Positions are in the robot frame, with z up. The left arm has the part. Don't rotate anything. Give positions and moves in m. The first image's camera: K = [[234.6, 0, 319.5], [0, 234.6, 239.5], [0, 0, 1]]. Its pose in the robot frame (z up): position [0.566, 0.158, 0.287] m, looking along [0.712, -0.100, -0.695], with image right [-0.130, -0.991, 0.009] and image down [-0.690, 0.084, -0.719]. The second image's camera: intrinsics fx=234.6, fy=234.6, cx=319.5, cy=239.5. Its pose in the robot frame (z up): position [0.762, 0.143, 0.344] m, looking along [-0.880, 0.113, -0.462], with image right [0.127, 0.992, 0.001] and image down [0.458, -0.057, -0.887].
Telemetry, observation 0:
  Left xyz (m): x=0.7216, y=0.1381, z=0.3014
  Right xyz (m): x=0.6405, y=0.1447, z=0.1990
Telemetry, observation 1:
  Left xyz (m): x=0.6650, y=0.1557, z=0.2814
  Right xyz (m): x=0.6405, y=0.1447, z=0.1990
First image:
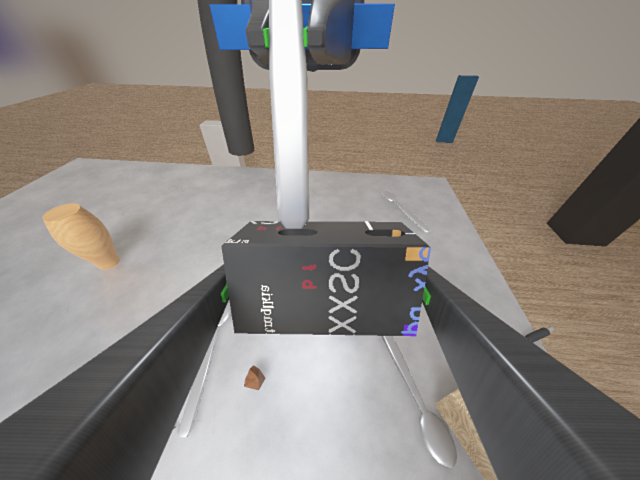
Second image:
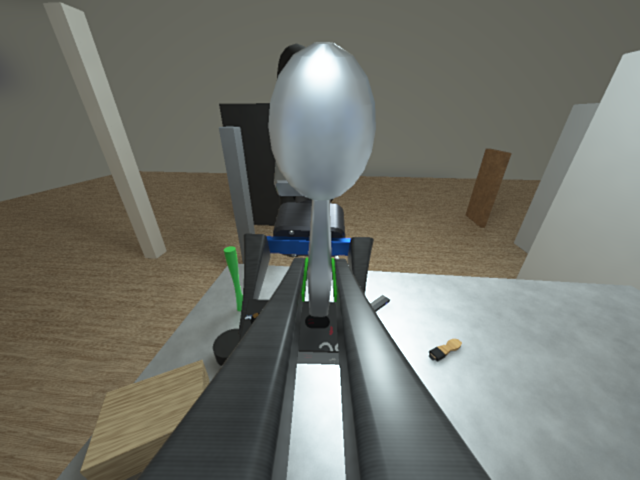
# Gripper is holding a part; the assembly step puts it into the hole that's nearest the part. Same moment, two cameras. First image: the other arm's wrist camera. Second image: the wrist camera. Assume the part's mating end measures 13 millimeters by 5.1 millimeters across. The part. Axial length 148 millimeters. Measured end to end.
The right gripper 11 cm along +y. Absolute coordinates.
x=0.6405, y=0.2547, z=0.1990
